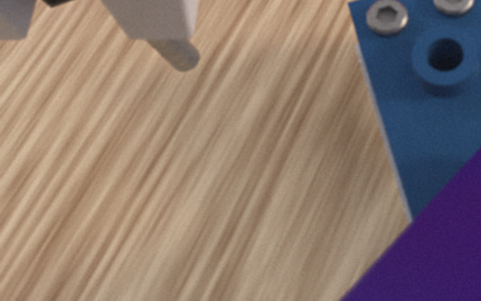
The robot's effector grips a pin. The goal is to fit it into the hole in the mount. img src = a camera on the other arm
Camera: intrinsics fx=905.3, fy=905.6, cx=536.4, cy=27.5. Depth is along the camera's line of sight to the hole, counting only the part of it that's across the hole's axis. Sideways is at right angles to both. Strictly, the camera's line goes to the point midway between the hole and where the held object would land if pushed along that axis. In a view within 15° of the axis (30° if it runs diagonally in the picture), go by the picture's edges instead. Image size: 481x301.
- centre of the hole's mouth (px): [444, 54]
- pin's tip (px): [186, 59]
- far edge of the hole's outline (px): [438, 39]
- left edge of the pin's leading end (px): [172, 65]
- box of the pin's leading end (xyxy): [172, 46, 200, 71]
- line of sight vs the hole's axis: 27°
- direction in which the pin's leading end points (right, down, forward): [0.10, 0.47, 0.88]
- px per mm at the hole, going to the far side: 5.8
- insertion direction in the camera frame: [-0.05, 0.47, 0.88]
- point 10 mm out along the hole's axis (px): [441, 24]
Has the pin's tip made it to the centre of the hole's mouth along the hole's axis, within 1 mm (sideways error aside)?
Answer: yes
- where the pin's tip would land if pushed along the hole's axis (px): [187, 60]
